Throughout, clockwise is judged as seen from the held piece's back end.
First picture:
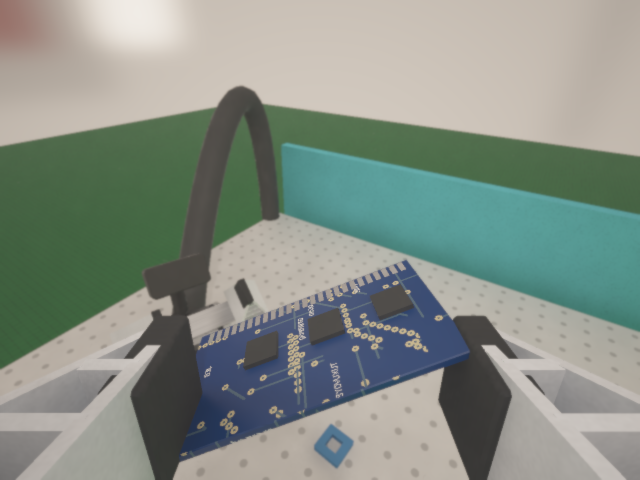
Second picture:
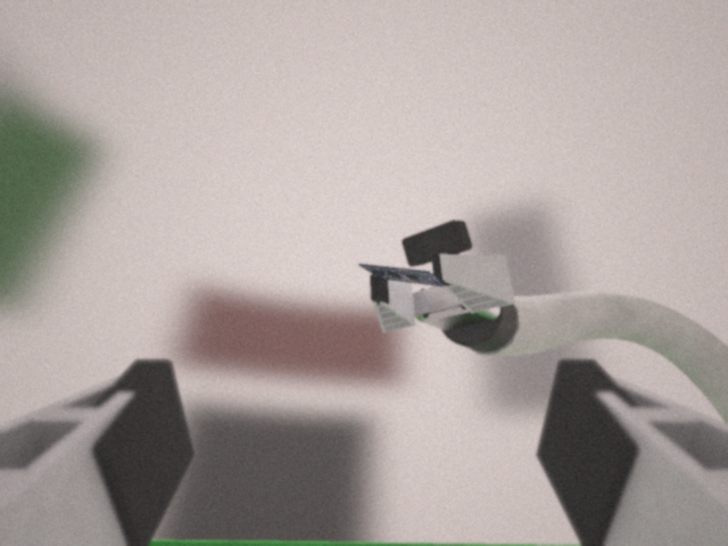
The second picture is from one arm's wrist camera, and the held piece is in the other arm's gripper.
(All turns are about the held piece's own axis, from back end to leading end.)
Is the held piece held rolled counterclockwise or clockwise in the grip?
Counterclockwise

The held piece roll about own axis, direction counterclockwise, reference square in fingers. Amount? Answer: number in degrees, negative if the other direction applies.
21

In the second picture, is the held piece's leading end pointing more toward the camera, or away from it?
Toward

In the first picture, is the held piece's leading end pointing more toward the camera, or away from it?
Away
